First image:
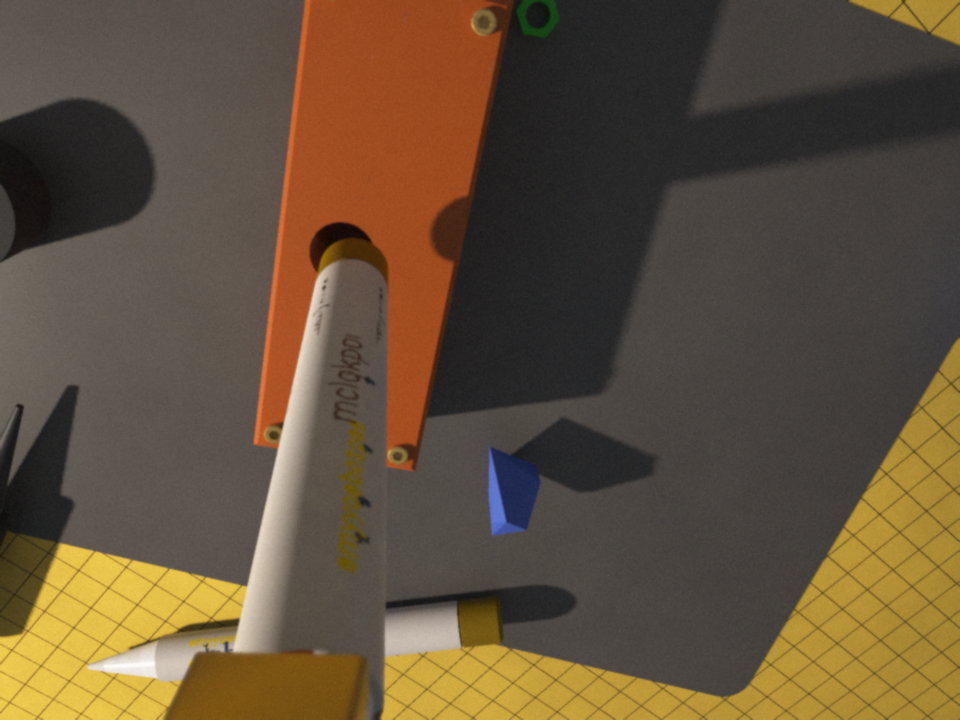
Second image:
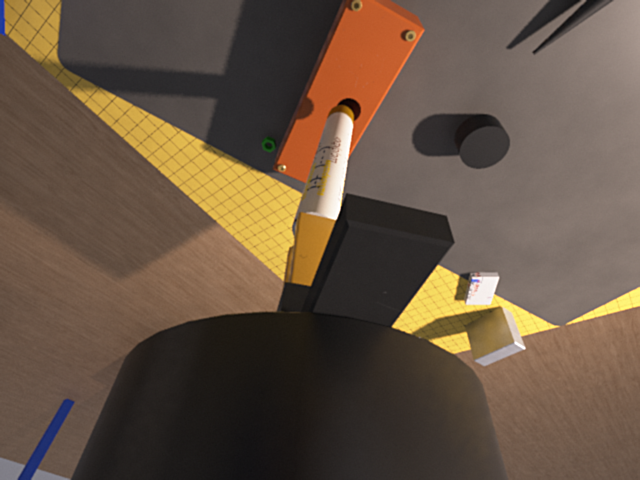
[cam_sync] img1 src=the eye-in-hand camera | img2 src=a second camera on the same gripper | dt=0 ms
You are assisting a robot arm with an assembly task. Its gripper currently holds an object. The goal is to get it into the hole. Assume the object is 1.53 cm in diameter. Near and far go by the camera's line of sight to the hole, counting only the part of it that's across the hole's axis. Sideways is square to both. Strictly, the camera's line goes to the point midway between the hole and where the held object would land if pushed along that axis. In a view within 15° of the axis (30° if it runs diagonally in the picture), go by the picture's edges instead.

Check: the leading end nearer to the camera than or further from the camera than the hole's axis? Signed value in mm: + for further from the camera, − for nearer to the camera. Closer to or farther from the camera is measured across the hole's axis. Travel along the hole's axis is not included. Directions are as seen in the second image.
-0.9
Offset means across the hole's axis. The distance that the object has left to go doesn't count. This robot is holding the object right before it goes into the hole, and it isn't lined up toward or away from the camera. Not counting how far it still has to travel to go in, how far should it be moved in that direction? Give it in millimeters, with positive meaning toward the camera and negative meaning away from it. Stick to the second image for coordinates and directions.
-0.9 mm
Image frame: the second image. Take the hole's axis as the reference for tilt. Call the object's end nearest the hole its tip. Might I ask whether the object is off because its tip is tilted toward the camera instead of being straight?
No
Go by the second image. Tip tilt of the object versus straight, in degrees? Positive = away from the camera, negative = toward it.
+5°
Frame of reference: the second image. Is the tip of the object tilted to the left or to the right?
The tip is tilted to the right.
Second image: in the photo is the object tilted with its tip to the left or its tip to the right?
right
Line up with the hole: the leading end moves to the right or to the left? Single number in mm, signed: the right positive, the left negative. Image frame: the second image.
+4.3
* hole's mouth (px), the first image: [342, 254]
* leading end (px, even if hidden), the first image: [354, 269]
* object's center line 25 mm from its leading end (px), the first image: [349, 315]
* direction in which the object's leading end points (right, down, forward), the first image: [-0.11, -0.46, 0.88]
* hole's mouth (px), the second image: [348, 110]
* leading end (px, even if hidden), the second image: [340, 117]
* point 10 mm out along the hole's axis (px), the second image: [348, 117]
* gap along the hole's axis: 12.4 mm
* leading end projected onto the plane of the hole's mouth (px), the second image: [341, 108]
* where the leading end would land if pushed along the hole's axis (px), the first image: [360, 254]
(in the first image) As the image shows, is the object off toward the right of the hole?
Yes
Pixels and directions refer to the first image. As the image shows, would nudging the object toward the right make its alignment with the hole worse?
Yes
